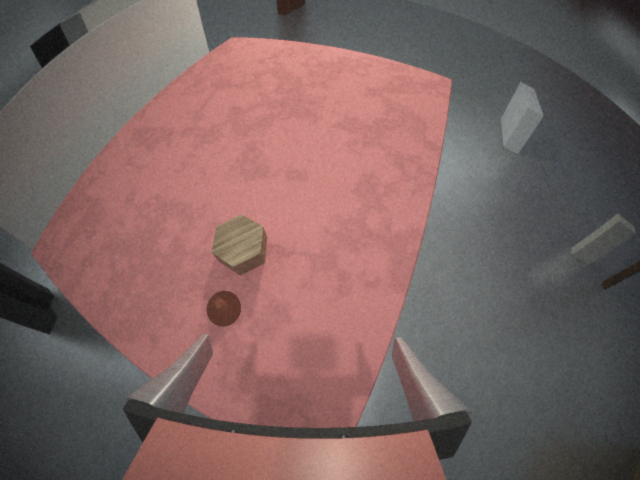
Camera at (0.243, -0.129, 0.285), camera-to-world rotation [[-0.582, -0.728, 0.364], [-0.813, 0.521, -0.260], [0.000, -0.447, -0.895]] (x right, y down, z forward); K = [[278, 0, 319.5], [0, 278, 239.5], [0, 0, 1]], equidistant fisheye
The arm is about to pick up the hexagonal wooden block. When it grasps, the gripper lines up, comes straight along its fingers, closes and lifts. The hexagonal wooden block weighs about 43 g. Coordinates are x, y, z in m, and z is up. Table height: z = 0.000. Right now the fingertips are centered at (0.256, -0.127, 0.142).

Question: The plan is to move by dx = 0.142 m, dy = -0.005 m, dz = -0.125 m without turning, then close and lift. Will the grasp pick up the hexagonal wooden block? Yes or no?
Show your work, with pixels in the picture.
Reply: Open fingertips: (200, 244) and (281, 244)
Their height above the table: 0.017 m
Way in: clear.
The fingers overlap it by 0.019 m from their tips.
Width at the pads: 0.054 m
Once gripped, the pads press on it head-on.
Weight: about 43 g
Center of mass: (240, 244)
The pads can hold that.
Answer: Yes
